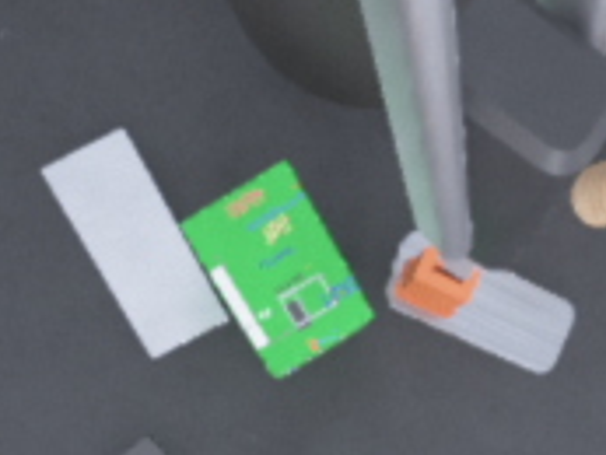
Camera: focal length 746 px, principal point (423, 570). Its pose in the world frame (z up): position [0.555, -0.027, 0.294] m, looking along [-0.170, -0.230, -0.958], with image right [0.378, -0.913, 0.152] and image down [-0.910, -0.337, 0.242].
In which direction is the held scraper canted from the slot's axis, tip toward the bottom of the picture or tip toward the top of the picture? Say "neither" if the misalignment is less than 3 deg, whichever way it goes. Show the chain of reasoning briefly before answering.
Tip at (452, 272)
50 mm back along its center line: (469, 229)
If it were straight, that would be at (495, 240)
The difference has a component of 10.0 px toward the top of the picture
At about 4.89 px/mm, that's 10.0 / 4.89 = 2.0 mm
Its tail end leans asin(2.0 / 50) = 2° that way, so its tip points toward the bottom of the picture
Answer: neither
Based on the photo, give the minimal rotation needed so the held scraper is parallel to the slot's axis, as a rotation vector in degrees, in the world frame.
[7, 0, 0]
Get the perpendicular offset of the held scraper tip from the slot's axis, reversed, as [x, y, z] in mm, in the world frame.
[4.1, -2.2, 0.0]
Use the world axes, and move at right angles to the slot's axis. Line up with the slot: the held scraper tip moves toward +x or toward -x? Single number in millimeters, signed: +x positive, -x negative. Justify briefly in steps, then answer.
Move to the right ≈ 3.6 mm, along [0.38, -0.92, 0.00]
Move toward the bottom of the picture ≈ -2.9 mm, along [-0.92, -0.38, 0.00]
x: 3.6 × 0.38 + -2.9 × -0.92 = 4.0 mm
Answer: 4.0
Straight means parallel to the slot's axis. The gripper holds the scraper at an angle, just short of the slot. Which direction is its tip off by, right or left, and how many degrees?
Right, 7 degrees
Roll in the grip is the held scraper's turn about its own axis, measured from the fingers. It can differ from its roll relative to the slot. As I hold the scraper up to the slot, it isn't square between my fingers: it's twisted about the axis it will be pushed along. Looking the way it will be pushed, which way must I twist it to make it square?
Clockwise
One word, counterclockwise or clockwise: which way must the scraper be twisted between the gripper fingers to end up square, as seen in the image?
clockwise
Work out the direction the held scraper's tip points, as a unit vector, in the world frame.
[0.01, -0.12, -0.99]
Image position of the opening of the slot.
(448, 274)
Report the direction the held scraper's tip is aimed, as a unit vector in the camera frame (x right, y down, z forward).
[-0.03, -0.20, 0.98]
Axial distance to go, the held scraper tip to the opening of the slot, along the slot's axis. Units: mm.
Unclear from nearly end-on: about 10 to 36 mm. A side view would settle it.
